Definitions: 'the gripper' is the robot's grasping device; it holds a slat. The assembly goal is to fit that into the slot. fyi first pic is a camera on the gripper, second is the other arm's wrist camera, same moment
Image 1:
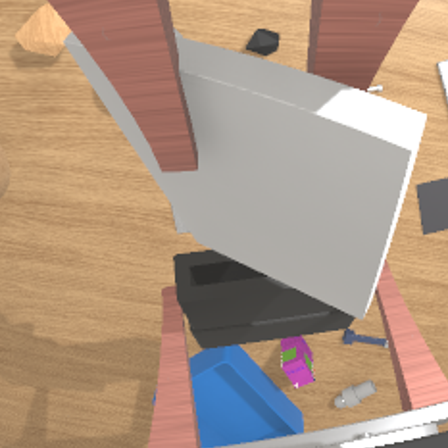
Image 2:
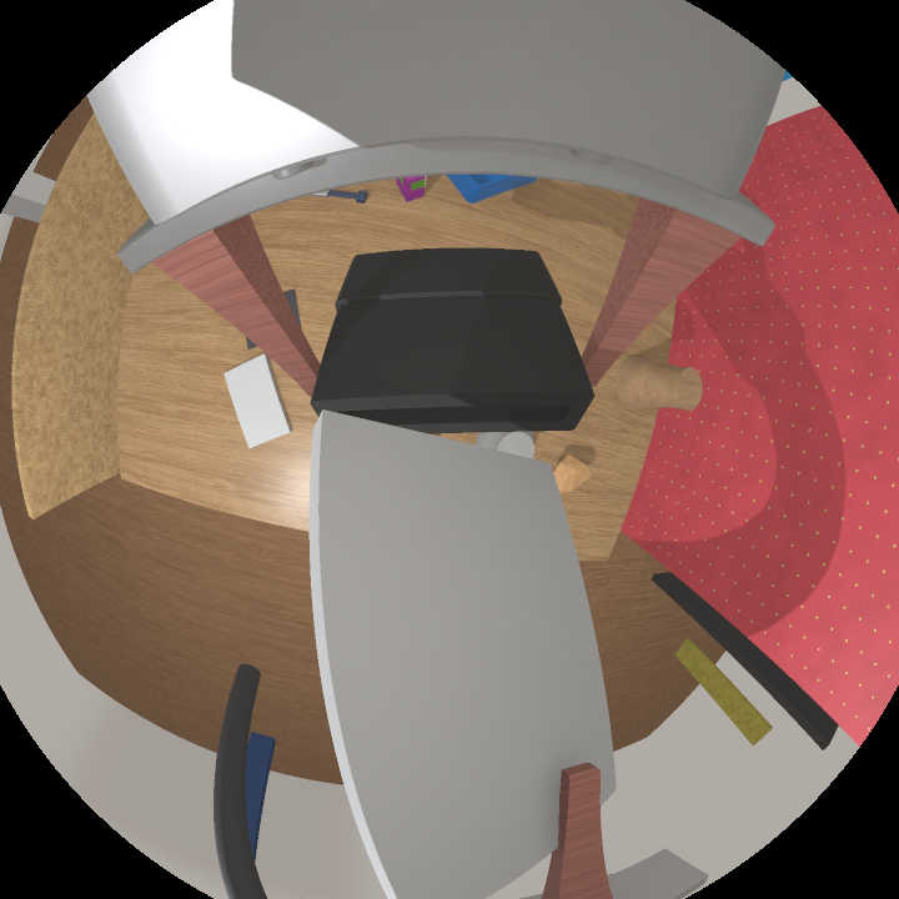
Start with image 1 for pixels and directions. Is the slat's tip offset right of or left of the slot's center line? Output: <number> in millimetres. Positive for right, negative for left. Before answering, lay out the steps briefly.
Leading end at [280, 271], slot at [276, 264]
Gap along the axis ≈ 14.3 mm
Pushed straight in, it lands at [279, 285]
Its miss has a component of 4.7 px right
Scale that way ≈ 2.79 px/mm
Offset = 4.7 / 2.79 = 1.7 mm
=> +1.7
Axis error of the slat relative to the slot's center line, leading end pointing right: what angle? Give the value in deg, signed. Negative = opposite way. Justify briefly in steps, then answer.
Leading end at [280, 271]
50 mm back along its center line: [260, 204]
If it were straight, that would be at [287, 195]
The difference has a component of 25.9 px left
At about 4.29 px/mm, that's 25.9 / 4.29 = 6.0 mm
Its rear end leans asin(6.0 / 50) = 7° that way, so its leading end points right
=> +7
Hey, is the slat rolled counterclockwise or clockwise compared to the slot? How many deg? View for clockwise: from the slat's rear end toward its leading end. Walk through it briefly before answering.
Across its leading end, its midline runs from [202, 234] to [366, 311]
Matched to the slot, that would run from [190, 287] to [372, 254]
So it's rolled about 37° clockwise
=> Clockwise, 37 deg
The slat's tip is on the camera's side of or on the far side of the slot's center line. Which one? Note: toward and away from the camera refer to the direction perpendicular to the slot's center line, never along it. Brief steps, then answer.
Image 1: leading end at [280, 271], slot at [276, 264]
Image 2: leading end at [456, 449], slot at [453, 415]
Let g be the gap along the axis, d the offset away from image 1's camera, and s the offset to the right in image 1
s ≈ 1.7 mm
In image 1 it looks -2.1 mm out along the axis: 0.37 g + 0.93 d - 0.01 s = -2.1
In image 2 it looks 7.5 mm out along the axis: 0.83 g + 0.53 d - 0.14 s = 7.5
Solving: g = 14.4 mm, d = -8.0 mm
=> Camera's side
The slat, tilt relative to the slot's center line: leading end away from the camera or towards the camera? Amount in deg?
Away, 3 deg
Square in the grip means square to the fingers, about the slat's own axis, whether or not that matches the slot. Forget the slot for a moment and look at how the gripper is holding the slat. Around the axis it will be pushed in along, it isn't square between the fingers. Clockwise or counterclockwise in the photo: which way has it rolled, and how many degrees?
clockwise, 31 degrees
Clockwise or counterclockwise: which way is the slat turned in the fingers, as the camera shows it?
clockwise
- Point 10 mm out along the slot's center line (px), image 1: [277, 254]
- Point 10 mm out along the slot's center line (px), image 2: [455, 448]
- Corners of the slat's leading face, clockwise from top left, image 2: [322, 408], [550, 462], [533, 472], [313, 428]
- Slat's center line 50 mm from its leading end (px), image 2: [501, 686]
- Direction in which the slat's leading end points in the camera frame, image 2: [-0.16, -0.87, 0.47]
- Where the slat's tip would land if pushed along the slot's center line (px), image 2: [454, 396]
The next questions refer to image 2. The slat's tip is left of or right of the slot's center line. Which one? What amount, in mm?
Right, 0.4 mm
